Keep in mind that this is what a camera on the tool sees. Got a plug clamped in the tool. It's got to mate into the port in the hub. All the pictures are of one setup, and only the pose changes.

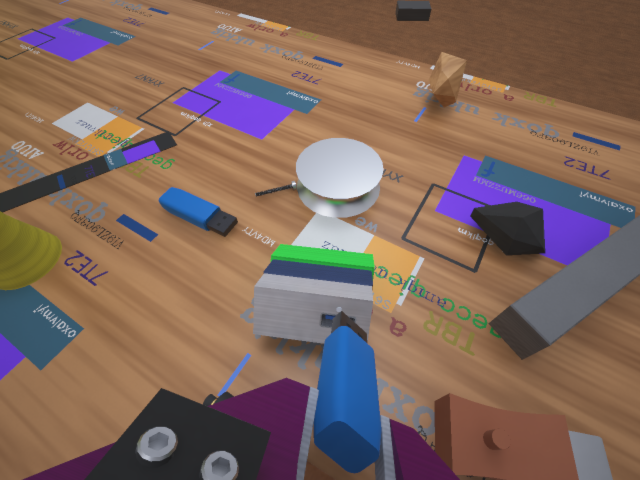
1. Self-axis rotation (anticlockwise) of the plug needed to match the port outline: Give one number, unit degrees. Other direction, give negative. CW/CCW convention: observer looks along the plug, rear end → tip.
38
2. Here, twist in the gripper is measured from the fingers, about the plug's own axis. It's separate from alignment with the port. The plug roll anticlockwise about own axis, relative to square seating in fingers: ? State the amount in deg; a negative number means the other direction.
-22
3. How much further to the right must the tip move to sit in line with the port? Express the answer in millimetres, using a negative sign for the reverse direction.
-4.4
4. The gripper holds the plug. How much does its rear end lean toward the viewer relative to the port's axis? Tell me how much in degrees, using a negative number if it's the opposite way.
0
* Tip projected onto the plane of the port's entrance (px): [350, 310]
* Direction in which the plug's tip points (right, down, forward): [0.10, -0.27, 0.96]

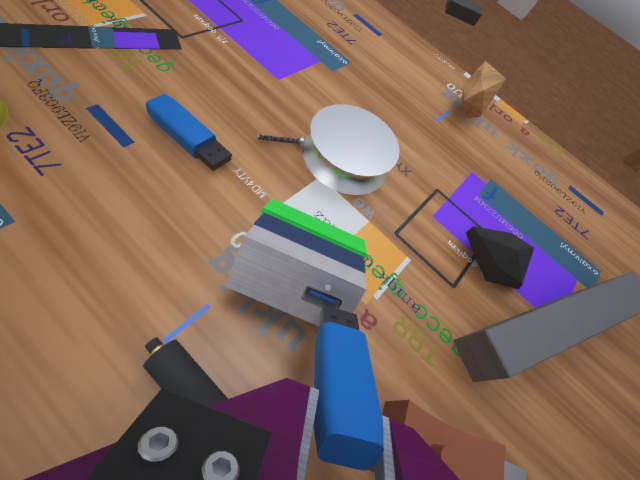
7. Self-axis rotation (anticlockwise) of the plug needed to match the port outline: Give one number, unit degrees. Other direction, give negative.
-4
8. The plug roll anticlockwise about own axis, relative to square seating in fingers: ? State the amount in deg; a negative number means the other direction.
0
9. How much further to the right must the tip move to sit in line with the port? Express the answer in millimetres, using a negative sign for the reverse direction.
-6.0
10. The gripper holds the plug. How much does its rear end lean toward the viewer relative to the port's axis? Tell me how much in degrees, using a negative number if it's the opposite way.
-4
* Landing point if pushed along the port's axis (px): [338, 307]
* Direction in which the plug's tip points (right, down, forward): [0.00, -0.39, 0.92]

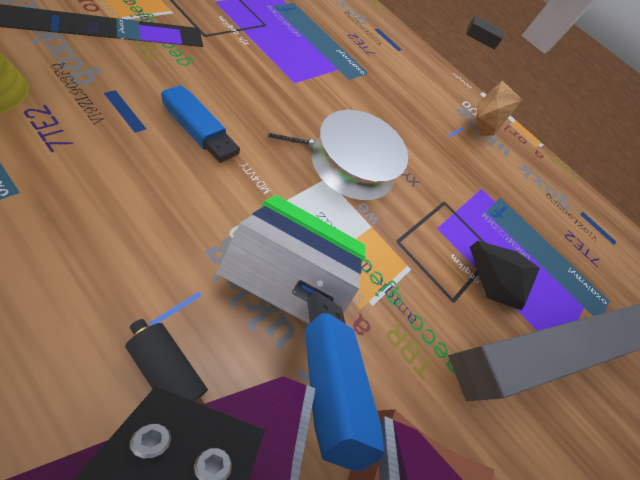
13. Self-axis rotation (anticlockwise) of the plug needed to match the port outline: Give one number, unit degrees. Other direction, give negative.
15
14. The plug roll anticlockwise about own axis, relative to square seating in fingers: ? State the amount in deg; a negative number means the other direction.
-24
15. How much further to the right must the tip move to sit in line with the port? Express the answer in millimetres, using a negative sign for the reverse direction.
-4.4
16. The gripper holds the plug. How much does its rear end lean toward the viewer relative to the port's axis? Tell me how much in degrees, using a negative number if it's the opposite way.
-11
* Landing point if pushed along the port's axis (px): [325, 299]
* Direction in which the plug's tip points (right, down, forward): [-0.12, -0.50, 0.86]

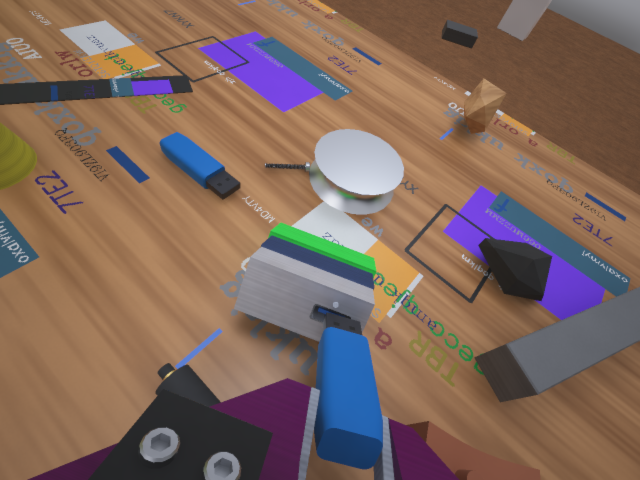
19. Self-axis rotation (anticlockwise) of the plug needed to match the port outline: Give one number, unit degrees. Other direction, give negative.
-3
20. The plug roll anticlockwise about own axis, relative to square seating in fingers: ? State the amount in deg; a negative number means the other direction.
3
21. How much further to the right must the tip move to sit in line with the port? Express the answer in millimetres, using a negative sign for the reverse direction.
-4.0
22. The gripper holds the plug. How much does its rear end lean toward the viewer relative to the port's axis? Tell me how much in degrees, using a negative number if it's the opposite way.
-3
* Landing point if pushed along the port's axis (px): [341, 320]
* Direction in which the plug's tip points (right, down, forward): [0.03, -0.30, 0.95]

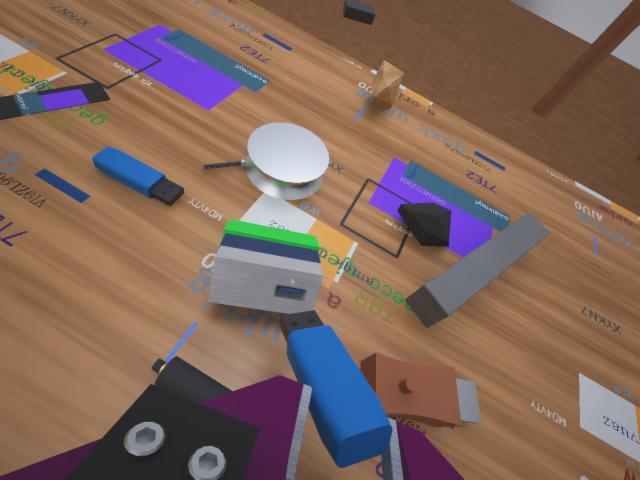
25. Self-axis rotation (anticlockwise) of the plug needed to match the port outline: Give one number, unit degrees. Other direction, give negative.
-10
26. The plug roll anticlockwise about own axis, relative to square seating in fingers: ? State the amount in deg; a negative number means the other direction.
18
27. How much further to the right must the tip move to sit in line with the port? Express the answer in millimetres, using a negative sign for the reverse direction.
-2.0
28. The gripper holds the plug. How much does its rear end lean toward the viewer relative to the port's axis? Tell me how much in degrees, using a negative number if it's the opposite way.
-4
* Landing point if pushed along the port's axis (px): [293, 277]
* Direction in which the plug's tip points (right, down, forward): [-0.36, -0.35, 0.86]

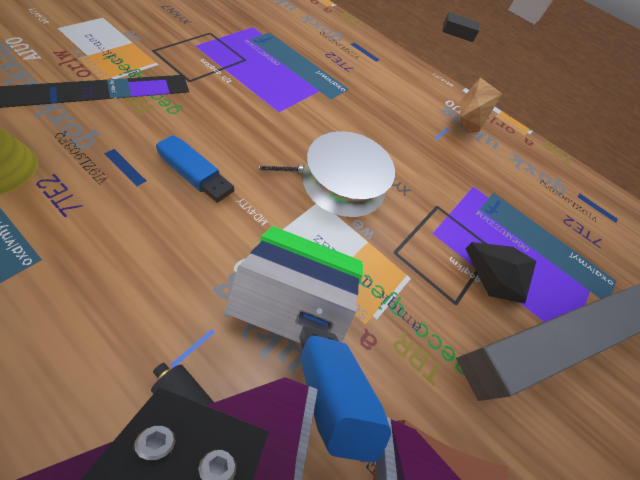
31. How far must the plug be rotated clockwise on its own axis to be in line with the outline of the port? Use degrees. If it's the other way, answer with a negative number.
0
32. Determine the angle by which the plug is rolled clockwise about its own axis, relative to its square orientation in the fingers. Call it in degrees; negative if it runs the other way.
-2
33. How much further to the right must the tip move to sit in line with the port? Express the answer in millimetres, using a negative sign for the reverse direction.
-2.1
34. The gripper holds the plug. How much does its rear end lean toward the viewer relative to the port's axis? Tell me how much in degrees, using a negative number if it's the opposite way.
10
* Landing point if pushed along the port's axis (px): [320, 324]
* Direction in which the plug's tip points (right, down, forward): [-0.19, -0.17, 0.97]

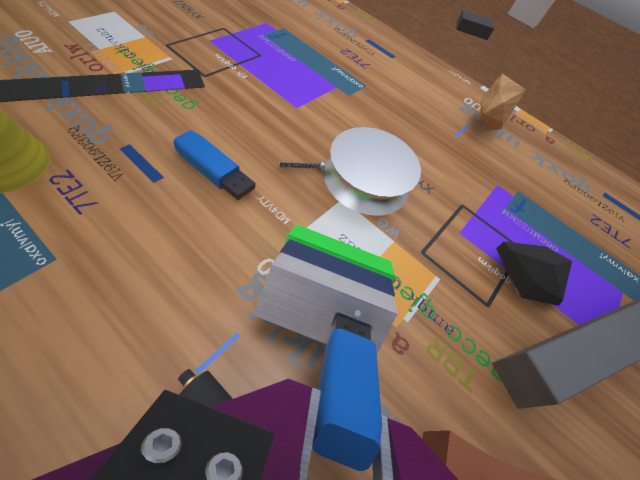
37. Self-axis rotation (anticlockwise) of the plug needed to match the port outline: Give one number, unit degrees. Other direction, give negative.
0
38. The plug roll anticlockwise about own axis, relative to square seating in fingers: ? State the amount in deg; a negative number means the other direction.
0
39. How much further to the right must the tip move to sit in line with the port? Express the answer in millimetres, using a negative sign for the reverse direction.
0.0
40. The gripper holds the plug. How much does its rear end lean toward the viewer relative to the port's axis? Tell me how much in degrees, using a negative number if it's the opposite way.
0
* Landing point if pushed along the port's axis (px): [351, 326]
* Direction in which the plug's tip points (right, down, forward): [0.12, -0.27, 0.96]

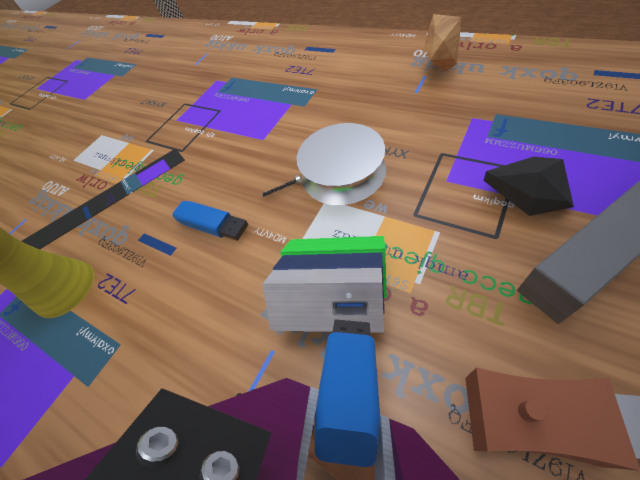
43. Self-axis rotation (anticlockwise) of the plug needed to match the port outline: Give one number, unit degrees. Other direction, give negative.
7
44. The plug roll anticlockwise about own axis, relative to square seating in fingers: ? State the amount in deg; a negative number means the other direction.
18
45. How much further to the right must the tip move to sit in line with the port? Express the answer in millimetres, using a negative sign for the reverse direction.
-1.5
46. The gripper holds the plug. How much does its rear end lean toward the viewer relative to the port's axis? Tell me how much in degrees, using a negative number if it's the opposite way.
3
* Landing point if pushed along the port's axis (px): [353, 309]
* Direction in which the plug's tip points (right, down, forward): [0.12, -0.27, 0.96]
